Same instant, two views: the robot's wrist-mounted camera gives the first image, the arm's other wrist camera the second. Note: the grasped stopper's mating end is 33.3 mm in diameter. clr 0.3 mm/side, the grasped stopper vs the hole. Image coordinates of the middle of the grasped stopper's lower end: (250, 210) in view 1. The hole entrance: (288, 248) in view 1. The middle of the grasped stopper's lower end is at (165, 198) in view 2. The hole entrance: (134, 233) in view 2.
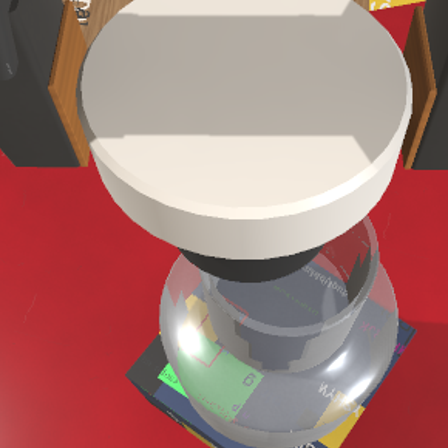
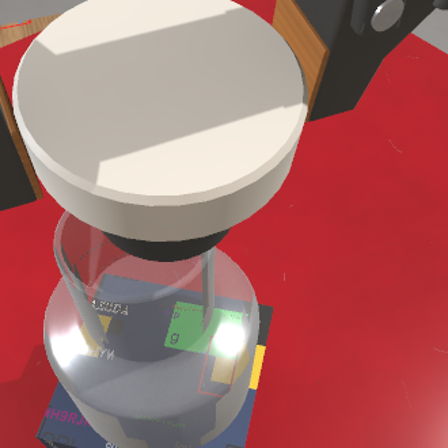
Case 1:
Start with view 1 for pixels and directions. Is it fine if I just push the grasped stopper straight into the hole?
No. Swing the grasped stopper's rear end 7° toward the viewer, pivoting on its bottom. Move the grasped stopper 7.9 mm to the right and 1.9 mm toward the viewer. Then push it straight in.

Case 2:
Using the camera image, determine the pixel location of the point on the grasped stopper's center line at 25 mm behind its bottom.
(246, 103)

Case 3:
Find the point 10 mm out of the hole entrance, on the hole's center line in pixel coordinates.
(292, 224)

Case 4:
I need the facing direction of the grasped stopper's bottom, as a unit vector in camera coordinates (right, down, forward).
[-0.03, 0.39, 0.92]

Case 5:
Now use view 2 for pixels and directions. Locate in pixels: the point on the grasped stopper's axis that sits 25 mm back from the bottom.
(162, 104)

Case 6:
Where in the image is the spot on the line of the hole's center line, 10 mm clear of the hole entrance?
(127, 203)

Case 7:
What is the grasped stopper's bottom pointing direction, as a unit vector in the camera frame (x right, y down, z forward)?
[-0.03, 0.39, 0.92]

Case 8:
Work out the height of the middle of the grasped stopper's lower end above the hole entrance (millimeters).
10.5 mm

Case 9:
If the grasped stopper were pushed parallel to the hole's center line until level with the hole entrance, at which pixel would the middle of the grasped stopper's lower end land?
(169, 230)

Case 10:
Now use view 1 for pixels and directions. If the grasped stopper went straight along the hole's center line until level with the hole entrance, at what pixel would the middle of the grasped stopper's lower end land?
(250, 237)
